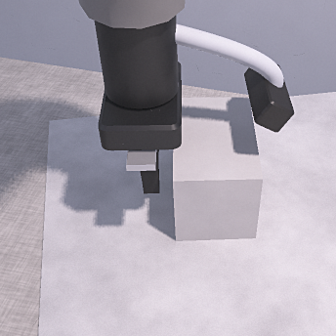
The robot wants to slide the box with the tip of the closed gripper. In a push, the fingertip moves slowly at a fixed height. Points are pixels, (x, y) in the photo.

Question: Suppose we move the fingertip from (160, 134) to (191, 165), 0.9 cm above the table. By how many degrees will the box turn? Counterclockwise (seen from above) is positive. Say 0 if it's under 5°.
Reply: 0
